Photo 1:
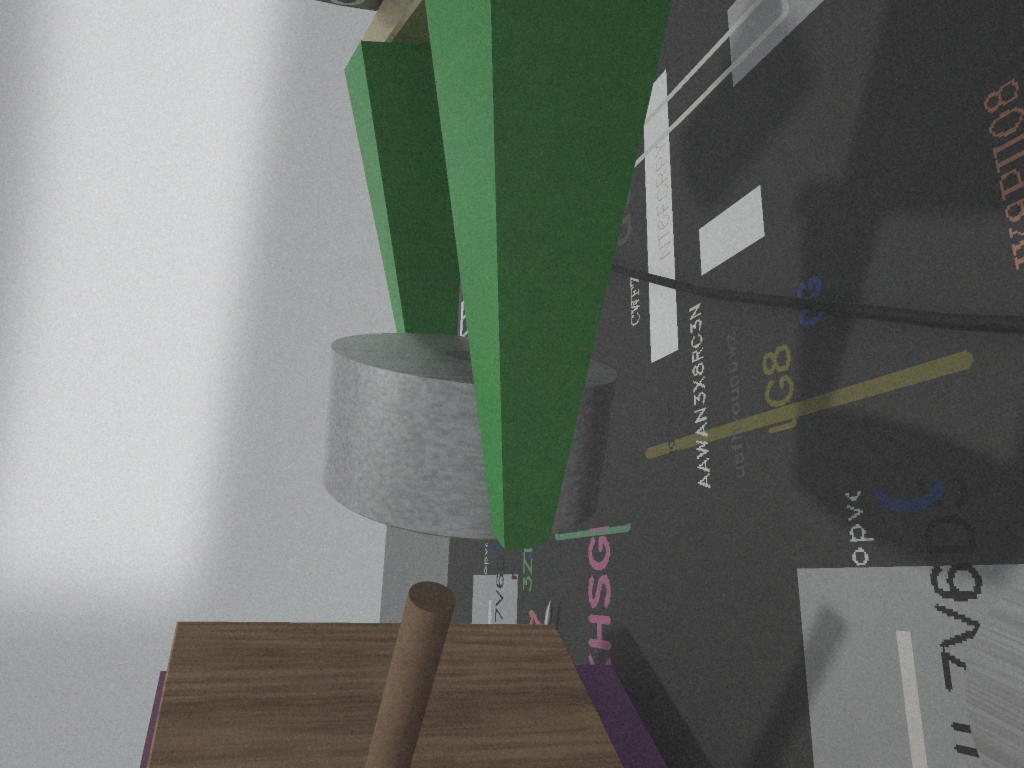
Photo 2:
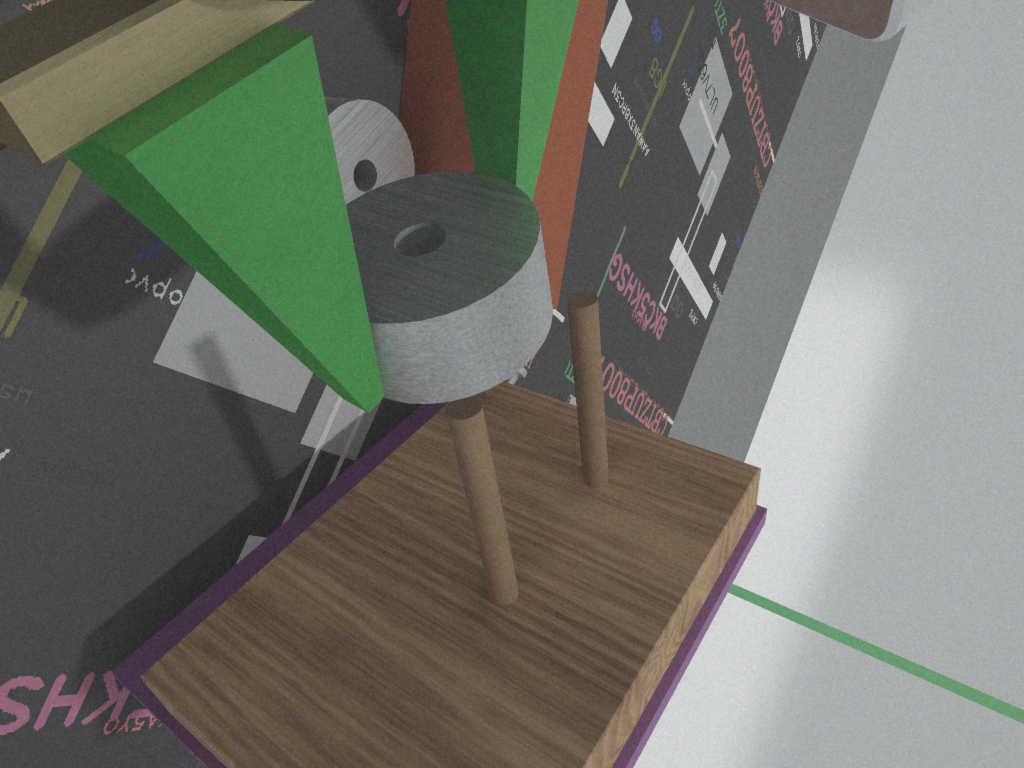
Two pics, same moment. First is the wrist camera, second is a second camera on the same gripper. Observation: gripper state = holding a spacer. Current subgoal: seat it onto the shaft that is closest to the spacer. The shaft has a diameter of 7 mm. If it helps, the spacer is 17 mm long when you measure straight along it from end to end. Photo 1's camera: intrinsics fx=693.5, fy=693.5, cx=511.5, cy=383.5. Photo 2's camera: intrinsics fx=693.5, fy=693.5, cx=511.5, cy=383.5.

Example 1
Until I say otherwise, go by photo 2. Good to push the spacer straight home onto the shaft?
Not yet. Tilt the spacer's tail end 4° to the right and 11° further from the camera, pivoting on its leading end. Then slide it straight on.
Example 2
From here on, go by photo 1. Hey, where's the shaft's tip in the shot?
(432, 596)
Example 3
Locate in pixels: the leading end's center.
(462, 483)
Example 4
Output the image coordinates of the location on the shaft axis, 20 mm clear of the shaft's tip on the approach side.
(464, 476)
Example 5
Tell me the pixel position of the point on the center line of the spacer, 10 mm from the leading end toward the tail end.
(470, 411)
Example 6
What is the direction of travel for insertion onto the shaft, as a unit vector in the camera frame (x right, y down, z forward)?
[-0.25, 0.91, 0.32]
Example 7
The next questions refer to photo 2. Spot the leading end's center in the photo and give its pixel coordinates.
(445, 321)
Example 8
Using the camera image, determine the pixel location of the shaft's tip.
(463, 407)
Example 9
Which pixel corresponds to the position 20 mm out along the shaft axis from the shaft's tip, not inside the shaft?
(444, 317)
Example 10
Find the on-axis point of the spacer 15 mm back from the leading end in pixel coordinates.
(424, 252)
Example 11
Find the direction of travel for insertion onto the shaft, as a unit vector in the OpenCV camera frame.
[0.13, 0.79, 0.60]
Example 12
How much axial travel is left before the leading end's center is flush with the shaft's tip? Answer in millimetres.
19.0 mm
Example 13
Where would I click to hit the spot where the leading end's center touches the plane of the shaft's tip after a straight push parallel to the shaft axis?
(464, 407)
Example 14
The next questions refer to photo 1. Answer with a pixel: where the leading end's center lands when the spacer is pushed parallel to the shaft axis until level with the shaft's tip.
(432, 597)
